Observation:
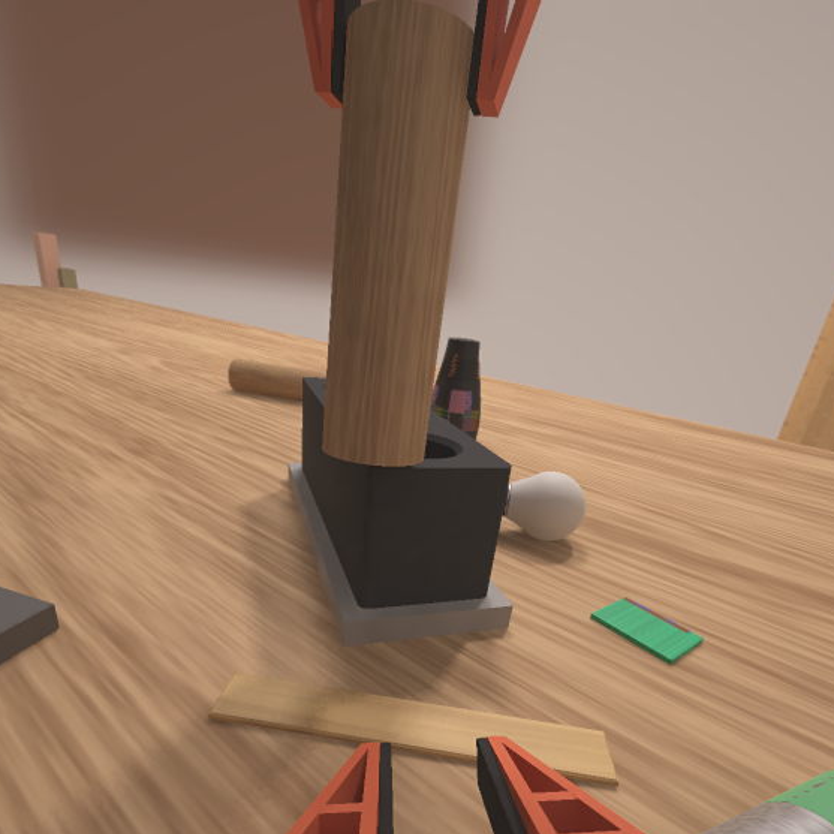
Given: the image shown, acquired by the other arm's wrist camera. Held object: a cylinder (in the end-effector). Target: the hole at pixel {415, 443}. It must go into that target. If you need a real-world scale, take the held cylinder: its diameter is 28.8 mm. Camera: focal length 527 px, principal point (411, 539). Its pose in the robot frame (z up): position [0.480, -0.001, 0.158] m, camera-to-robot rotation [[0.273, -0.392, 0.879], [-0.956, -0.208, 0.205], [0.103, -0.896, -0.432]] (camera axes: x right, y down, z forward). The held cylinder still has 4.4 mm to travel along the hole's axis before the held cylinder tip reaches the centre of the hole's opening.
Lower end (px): (373, 452)
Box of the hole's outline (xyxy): [372, 432, 457, 456]
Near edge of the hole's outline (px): (415, 456)
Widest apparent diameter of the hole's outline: 86 px
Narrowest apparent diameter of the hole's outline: 23 px
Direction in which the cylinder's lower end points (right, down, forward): [-0.12, 0.92, 0.37]
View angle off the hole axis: 75°
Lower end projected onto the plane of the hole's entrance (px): (372, 467)
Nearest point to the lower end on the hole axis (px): (416, 431)
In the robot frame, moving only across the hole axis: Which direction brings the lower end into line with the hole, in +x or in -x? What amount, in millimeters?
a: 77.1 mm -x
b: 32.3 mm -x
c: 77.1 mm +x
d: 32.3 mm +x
d
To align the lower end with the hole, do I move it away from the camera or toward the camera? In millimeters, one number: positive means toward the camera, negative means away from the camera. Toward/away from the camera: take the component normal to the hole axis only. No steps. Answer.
-30.0
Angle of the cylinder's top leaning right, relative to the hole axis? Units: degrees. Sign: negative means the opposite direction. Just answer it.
1
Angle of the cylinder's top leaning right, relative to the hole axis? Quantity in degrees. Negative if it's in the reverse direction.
1
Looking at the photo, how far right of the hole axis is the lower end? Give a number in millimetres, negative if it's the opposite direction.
-12.5
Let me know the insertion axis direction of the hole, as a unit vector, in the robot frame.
[0.00, 0.00, -1.00]
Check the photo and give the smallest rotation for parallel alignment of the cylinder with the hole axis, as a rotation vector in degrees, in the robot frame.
[0, -4, 0]
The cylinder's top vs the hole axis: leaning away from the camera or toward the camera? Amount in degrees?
Away, 4°
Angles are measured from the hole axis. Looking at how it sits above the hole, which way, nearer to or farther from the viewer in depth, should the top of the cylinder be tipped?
Toward the viewer
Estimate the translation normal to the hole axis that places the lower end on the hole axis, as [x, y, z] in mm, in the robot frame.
[32.3, -3.8, 0.0]
